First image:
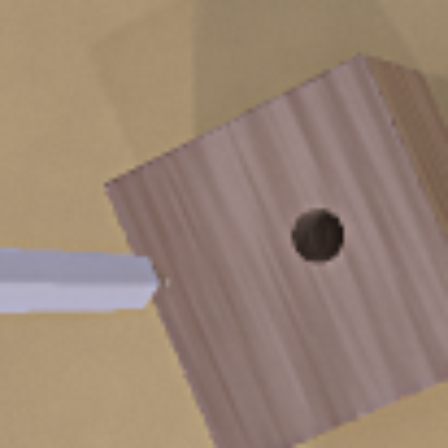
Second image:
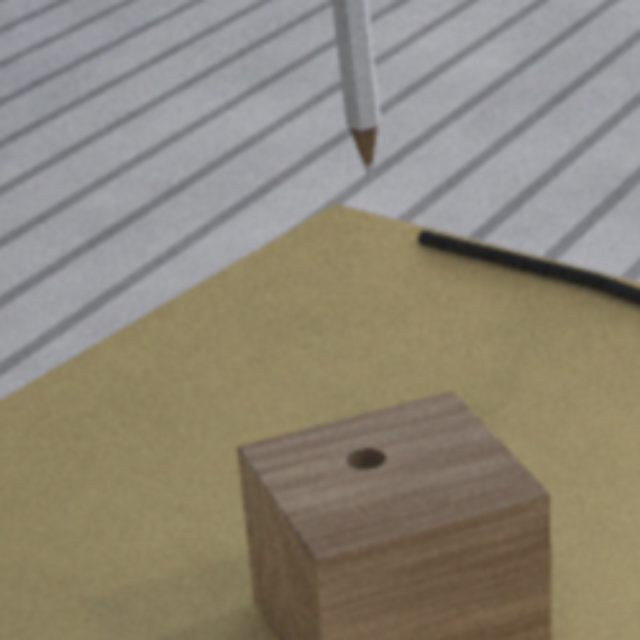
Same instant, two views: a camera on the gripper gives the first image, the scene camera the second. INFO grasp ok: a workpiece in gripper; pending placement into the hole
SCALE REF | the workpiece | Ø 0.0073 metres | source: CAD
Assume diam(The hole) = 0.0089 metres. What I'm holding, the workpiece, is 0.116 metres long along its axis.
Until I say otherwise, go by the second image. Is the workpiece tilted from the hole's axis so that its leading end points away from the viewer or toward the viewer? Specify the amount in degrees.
1° away

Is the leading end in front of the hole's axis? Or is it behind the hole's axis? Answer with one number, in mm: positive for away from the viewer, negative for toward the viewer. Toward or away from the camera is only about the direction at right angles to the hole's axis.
-0.8

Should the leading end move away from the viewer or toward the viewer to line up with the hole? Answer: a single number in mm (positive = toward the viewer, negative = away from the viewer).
-0.8

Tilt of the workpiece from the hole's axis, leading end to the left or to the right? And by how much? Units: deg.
3° right

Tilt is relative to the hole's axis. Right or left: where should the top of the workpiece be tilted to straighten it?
right

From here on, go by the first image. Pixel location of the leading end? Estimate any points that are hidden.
[167, 282]

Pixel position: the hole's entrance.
[318, 236]

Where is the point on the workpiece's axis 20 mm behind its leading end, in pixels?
[104, 281]

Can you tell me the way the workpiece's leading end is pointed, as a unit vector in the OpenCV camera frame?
[0.35, 0.00, 0.94]

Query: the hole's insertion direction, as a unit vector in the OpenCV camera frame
[0.34, -0.05, 0.94]

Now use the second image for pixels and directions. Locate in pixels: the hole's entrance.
[366, 459]

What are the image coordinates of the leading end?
[369, 175]

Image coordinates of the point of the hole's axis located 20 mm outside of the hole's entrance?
[360, 380]

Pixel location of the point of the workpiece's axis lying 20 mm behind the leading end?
[359, 83]

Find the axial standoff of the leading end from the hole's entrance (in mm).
67.8

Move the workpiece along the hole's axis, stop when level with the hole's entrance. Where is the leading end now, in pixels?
[387, 459]

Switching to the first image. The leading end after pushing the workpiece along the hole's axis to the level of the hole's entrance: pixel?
[315, 265]
